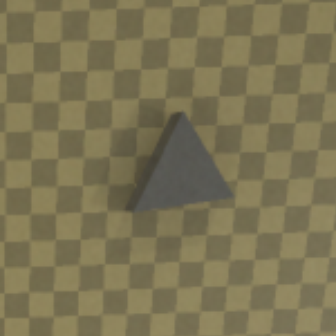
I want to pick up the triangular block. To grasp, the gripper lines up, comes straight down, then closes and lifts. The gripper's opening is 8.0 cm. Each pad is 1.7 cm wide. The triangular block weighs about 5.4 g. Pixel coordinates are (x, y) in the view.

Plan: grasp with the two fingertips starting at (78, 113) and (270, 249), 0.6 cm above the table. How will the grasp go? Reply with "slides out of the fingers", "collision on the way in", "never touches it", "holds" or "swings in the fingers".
holds
